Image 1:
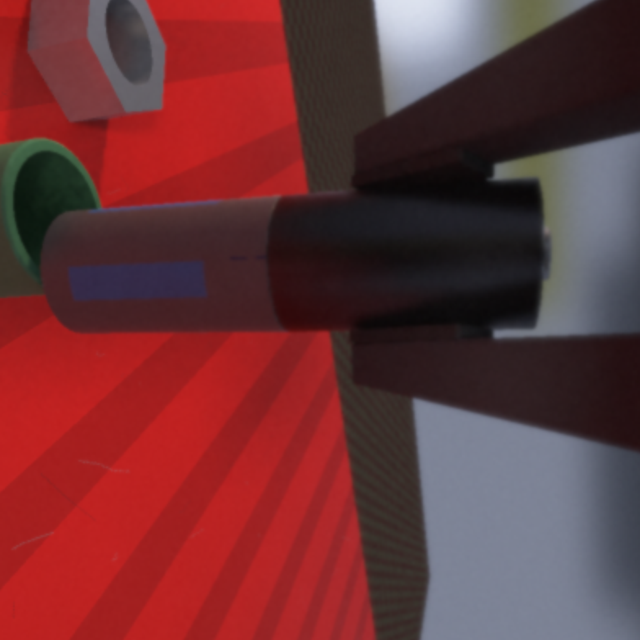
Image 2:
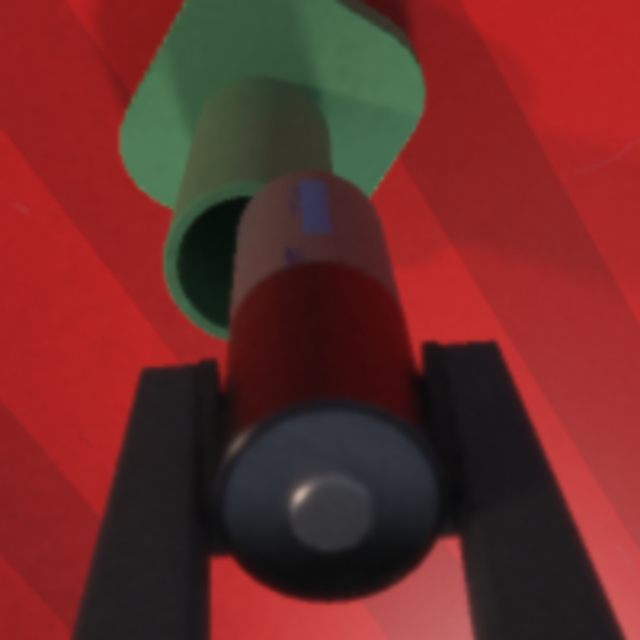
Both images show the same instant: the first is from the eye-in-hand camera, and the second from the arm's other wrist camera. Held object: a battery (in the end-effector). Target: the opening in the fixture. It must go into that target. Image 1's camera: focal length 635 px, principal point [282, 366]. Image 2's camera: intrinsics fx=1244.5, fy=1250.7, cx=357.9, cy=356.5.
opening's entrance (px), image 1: [60, 217]
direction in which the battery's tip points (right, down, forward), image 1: [-0.96, -0.01, 0.30]
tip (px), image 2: [310, 241]
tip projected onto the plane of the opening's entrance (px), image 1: [74, 273]

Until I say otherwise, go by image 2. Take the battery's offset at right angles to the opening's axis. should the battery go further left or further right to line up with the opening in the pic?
further left
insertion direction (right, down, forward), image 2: [-0.04, -0.45, 0.89]

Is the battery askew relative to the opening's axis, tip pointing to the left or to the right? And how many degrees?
left, 1 degree
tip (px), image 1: [78, 273]

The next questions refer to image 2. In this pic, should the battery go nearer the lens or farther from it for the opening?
Farther

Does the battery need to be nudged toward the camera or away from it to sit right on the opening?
Away from it
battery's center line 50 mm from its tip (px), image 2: [324, 420]
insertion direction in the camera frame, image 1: [-0.94, 0.02, 0.35]
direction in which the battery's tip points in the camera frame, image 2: [-0.06, -0.40, 0.91]
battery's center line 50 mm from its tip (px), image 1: [412, 259]
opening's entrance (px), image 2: [251, 267]

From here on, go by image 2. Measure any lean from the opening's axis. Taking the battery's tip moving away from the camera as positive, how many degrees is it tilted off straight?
3°
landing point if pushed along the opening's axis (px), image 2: [310, 239]
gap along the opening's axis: 0.6 mm
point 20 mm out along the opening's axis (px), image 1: [179, 203]
